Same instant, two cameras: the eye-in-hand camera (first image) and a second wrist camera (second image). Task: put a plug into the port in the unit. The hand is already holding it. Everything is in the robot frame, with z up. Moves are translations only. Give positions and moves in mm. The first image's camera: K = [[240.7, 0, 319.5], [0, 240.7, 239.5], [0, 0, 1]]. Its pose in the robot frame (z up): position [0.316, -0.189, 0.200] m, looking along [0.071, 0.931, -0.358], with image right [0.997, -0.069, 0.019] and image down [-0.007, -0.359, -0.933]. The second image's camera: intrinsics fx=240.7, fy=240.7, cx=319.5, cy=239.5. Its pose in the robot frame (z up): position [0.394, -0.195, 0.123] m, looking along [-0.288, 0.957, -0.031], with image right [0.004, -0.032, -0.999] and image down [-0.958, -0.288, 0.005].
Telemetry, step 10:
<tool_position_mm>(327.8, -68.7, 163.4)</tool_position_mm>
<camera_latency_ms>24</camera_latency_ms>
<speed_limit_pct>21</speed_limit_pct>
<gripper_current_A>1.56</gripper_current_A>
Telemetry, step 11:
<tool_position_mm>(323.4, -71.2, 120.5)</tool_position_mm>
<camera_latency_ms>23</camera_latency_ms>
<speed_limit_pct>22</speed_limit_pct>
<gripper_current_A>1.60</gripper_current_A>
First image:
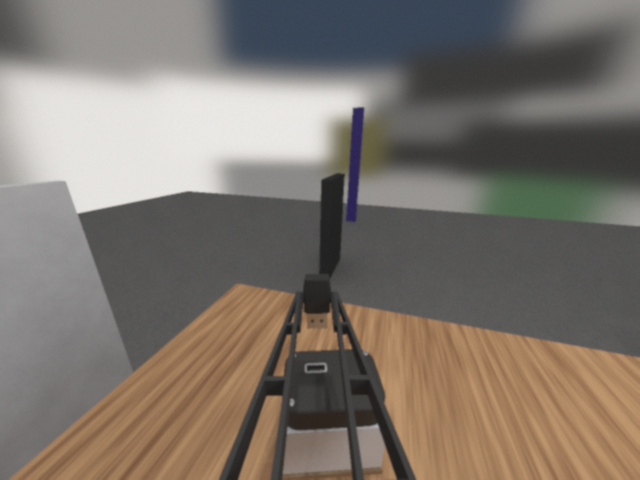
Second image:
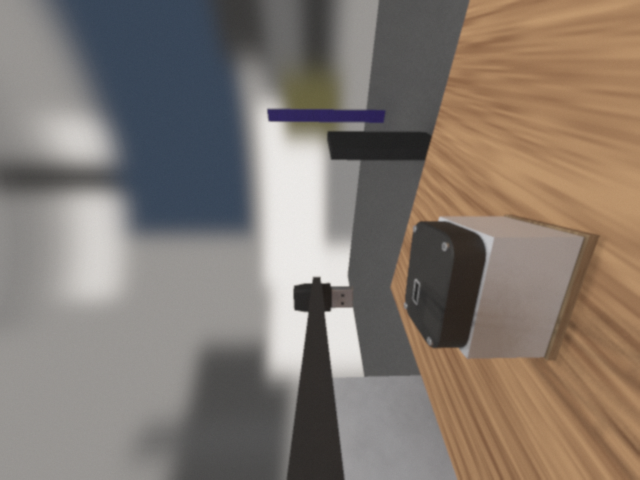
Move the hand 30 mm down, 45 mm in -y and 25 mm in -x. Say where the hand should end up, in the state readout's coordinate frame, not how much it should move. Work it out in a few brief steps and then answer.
Now at (323.4, -71.2, 120.5)
Move by (-25.0, -45.0, -30.0)
x: 323.4 - 25.0 = 298.4
y: -71.2 - 45.0 = -116.2
z: 120.5 - 30.0 = 90.5
Answer: (298.4, -116.2, 90.5)
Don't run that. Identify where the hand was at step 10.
(327.8, -68.7, 163.4)
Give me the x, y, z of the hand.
(323.4, -71.2, 120.5)
